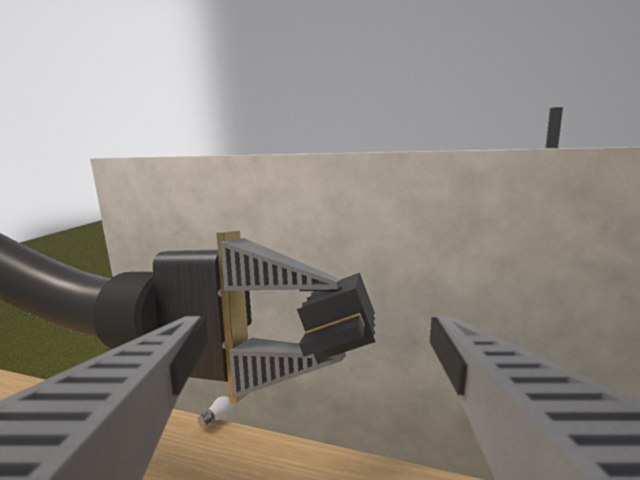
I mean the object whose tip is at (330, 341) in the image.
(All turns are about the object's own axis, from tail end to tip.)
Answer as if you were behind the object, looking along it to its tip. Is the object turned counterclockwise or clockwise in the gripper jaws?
Clockwise
